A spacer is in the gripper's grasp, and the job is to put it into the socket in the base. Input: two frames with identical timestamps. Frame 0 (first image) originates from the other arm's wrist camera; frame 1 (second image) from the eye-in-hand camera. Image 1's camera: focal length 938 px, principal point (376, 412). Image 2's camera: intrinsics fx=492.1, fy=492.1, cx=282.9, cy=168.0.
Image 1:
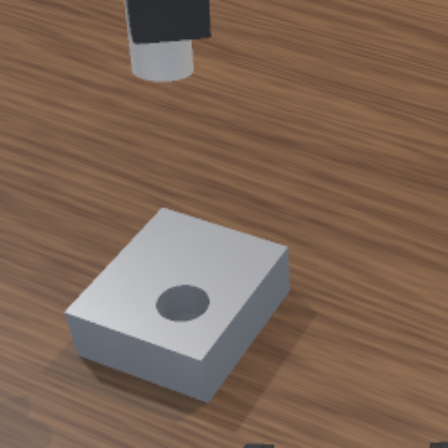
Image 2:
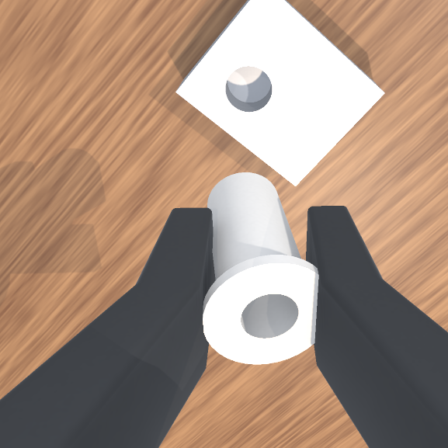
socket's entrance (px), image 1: (182, 303)
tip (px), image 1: (163, 69)
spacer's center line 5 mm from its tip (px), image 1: (161, 50)
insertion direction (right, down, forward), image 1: [-0.03, 0.64, 0.77]
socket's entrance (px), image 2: (248, 89)
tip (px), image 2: (243, 203)
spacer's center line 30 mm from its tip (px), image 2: (265, 299)
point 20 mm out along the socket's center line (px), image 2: (247, 104)
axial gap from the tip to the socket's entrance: 80.3 mm
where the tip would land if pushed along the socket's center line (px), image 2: (249, 103)
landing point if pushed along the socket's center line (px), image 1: (199, 299)
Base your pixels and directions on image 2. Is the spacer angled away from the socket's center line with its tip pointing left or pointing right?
left
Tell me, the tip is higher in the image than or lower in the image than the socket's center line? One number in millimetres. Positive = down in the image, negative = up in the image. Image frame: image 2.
+5.3
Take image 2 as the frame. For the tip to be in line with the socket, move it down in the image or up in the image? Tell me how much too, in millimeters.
up, 5.3 mm
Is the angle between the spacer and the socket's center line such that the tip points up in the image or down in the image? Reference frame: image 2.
up
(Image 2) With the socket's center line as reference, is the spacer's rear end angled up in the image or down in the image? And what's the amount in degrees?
down, 5 degrees
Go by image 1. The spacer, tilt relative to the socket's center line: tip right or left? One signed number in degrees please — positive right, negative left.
-4
